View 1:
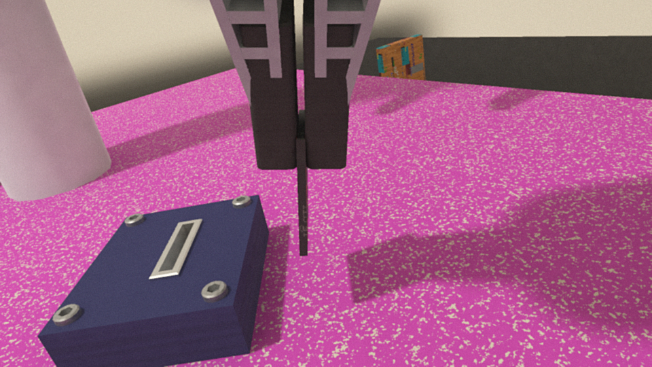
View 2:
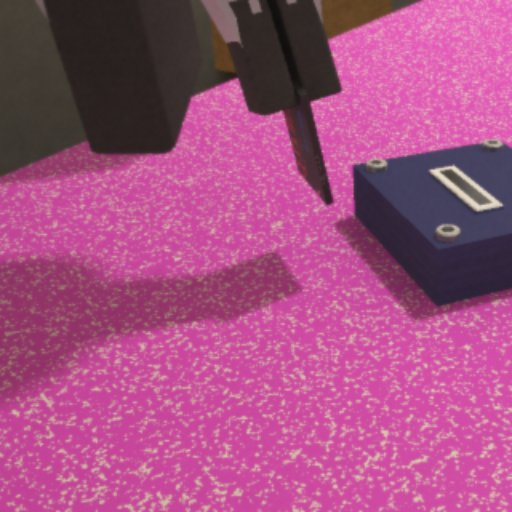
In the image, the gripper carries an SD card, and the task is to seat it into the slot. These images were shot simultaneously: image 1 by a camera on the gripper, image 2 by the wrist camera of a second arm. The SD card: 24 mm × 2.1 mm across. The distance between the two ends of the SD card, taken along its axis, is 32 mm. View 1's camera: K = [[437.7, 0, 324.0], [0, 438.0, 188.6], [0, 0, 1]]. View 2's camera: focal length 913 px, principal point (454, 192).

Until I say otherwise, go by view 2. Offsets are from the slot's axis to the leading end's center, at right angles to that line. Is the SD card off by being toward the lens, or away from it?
Toward the lens, 6 mm.
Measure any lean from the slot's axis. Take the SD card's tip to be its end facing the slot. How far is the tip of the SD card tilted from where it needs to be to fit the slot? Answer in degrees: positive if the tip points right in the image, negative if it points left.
+9°
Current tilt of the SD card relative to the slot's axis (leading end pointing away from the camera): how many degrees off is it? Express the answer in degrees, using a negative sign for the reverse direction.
+4
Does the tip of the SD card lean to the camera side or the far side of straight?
It leans to the far side, by 4°.
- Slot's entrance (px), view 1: (177, 245)
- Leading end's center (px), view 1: (304, 232)
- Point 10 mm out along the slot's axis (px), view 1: (167, 217)
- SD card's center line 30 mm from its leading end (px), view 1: (301, 130)
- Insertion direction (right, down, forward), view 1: [0.17, 0.88, 0.44]
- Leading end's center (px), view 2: (315, 187)
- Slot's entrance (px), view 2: (464, 186)
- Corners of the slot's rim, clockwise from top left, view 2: (438, 171), (451, 168), (493, 202), (479, 205)
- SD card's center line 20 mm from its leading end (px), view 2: (299, 121)
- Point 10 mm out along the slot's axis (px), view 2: (465, 153)
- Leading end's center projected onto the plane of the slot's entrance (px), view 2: (316, 198)
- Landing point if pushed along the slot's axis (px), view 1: (306, 241)
